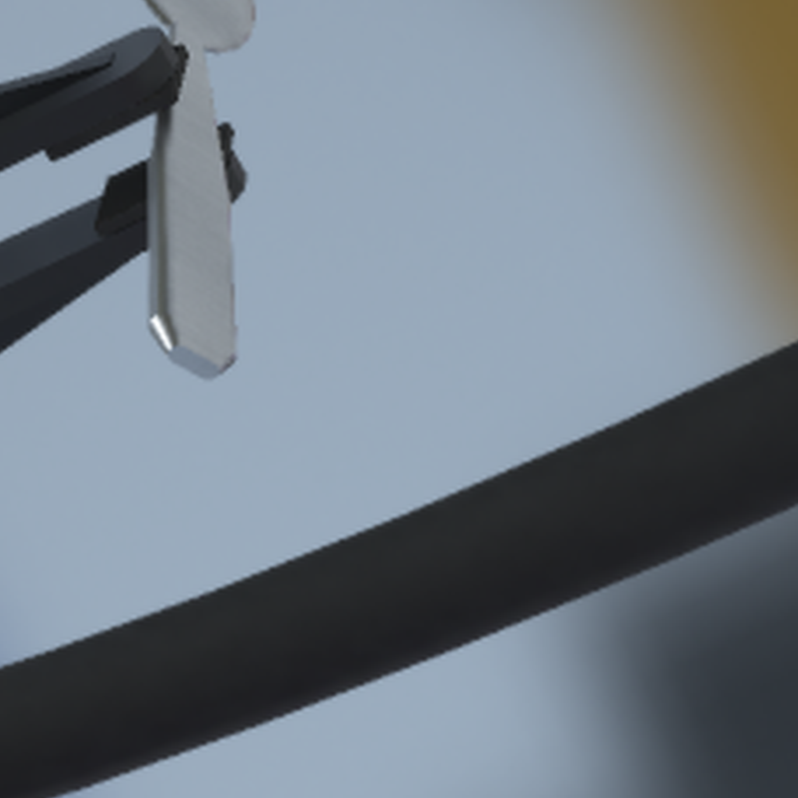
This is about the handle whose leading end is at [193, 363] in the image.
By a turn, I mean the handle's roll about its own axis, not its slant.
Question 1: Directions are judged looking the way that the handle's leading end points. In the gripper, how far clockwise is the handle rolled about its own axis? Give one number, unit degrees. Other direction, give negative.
24
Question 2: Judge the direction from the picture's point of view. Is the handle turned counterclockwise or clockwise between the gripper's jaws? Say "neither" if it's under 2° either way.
counterclockwise
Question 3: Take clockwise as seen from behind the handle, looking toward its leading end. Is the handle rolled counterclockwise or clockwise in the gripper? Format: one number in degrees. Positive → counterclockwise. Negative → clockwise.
-24
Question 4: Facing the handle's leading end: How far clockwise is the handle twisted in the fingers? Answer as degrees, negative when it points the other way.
-24
